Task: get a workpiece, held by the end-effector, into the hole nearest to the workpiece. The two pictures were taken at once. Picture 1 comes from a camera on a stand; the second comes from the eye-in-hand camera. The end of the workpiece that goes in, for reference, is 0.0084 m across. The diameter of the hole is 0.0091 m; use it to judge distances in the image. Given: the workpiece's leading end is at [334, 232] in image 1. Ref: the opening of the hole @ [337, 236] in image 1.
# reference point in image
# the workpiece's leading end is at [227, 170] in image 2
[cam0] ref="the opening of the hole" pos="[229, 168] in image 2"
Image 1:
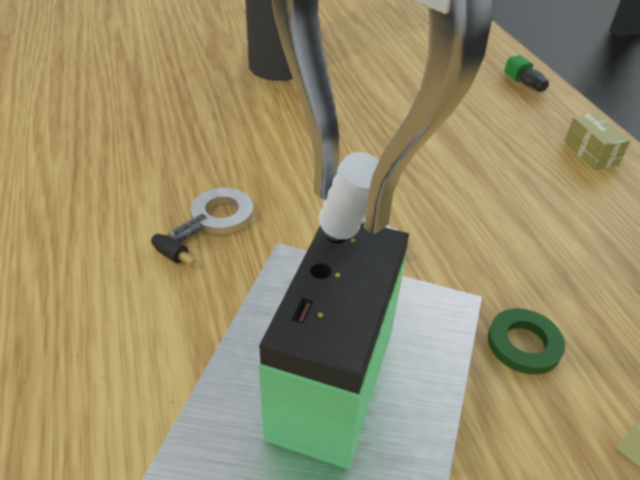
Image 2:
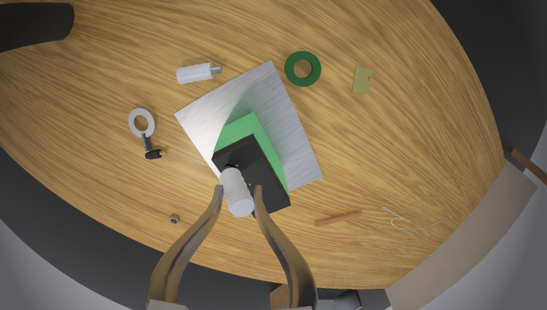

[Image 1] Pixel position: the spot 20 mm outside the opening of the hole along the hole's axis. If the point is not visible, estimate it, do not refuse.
[339, 202]
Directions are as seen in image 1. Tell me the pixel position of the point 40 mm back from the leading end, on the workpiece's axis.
[358, 180]
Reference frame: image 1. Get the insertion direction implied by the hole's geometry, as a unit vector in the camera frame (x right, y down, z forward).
[-0.03, 0.72, 0.69]
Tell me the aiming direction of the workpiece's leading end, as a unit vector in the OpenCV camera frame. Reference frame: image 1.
[-0.22, 0.50, 0.84]
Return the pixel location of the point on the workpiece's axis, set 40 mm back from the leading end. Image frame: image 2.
[240, 202]
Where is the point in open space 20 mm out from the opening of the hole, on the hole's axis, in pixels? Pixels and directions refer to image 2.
[227, 182]
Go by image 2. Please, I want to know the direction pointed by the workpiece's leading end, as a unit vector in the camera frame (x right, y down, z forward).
[-0.36, -0.50, 0.79]
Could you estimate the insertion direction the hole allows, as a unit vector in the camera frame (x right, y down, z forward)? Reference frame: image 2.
[-0.04, -0.48, 0.87]
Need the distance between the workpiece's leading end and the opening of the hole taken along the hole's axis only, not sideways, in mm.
1.4 mm
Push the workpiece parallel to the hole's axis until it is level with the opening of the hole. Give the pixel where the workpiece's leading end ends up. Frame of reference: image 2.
[227, 169]
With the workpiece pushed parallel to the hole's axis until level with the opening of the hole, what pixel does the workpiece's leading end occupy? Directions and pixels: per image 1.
[333, 235]
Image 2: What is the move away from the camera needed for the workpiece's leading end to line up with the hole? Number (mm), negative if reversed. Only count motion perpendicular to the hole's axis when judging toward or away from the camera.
-0.8
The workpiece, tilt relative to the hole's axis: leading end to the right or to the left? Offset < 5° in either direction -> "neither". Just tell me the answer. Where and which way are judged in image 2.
left
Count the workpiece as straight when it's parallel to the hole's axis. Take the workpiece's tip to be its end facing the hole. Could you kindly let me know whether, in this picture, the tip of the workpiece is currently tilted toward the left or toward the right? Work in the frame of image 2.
The tip is tilted toward the left.
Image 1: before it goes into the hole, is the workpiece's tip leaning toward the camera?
no
